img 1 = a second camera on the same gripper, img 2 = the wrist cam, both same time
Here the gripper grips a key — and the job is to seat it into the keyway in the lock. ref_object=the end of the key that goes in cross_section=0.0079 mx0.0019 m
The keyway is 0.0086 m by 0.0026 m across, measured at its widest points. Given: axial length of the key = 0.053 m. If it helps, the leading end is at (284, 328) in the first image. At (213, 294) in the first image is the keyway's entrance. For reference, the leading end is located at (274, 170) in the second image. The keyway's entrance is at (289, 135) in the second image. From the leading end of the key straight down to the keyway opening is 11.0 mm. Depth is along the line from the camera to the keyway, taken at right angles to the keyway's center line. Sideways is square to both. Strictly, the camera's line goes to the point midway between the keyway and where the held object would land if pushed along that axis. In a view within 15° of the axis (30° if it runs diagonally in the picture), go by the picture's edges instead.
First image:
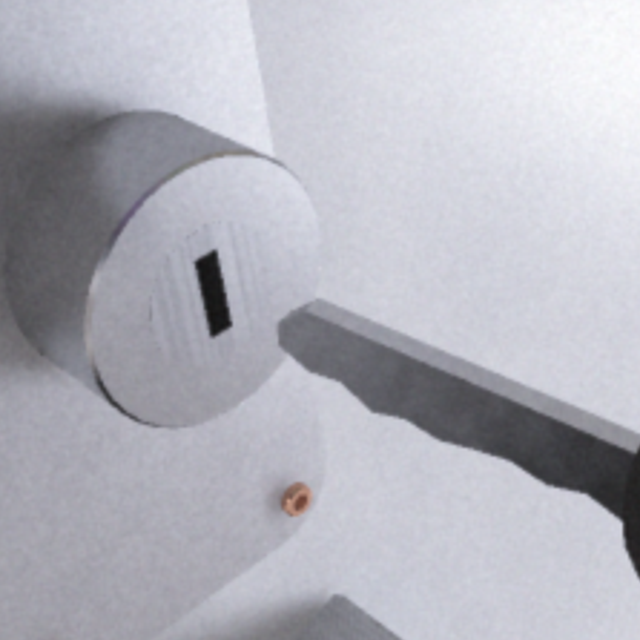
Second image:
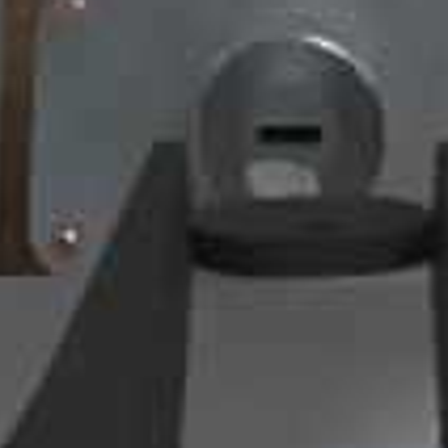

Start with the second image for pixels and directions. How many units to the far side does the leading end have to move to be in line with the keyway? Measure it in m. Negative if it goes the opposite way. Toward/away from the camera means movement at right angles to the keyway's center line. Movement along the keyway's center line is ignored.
-0.001
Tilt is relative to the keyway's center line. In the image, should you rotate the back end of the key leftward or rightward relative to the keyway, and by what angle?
Leftward, 6°
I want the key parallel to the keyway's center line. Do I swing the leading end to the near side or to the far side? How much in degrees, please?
13° to the near side
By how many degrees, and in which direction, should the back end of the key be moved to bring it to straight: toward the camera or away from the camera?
13°, away from the camera
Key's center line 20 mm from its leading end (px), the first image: (498, 423)
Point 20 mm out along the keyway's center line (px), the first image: (367, 383)
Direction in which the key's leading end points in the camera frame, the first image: [-0.79, -0.32, 0.53]
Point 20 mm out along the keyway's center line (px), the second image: (284, 192)
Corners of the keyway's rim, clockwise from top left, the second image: (258, 125), (320, 125), (320, 145), (258, 145)
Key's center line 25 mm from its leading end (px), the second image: (293, 202)
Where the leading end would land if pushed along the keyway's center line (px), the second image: (277, 140)
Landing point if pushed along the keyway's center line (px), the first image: (204, 282)
